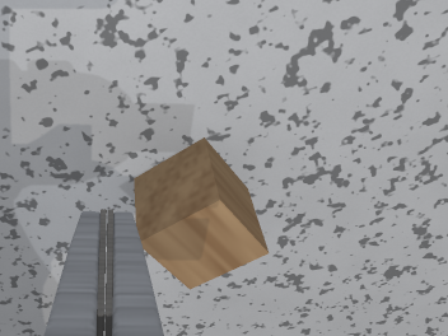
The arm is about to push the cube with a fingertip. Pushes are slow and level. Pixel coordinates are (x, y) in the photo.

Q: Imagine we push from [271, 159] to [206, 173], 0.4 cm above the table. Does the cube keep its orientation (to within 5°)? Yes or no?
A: No
